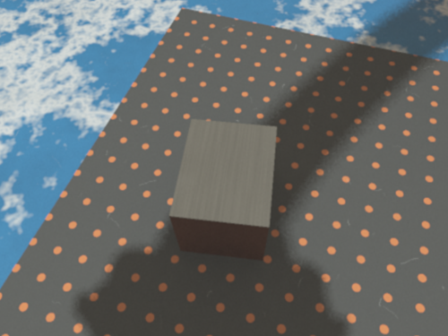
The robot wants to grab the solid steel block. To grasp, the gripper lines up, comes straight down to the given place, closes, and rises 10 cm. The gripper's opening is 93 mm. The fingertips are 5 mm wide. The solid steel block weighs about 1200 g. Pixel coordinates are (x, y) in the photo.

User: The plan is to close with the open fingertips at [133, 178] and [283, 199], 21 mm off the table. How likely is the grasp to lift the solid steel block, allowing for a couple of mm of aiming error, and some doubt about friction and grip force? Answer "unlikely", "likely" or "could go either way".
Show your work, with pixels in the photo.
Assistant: Way in: clear.
The fingers overlap it by 28 mm from their tips.
Width at the pads: 50 mm
Once gripped, the pads press on it head-on.
Weight: about 1200 g
Center of mass: [227, 190], 1 mm horizontally from the middle of where it's gripped
The pads can hold that.
Answer: likely
